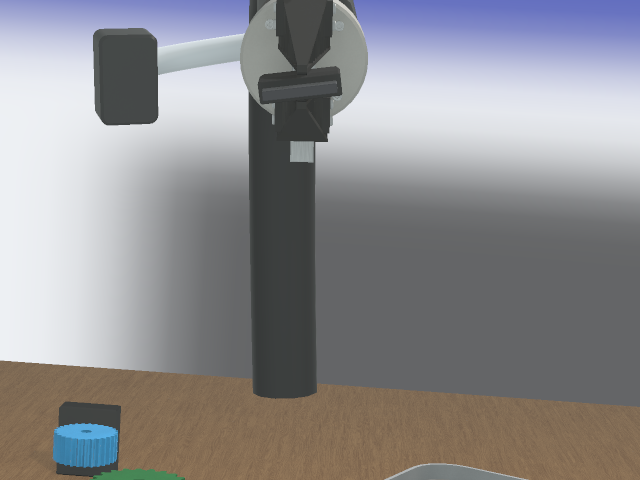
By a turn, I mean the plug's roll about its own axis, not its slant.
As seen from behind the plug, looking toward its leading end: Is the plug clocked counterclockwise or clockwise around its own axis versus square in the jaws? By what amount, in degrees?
clockwise, 8 degrees
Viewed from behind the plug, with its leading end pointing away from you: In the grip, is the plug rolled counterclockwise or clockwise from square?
clockwise
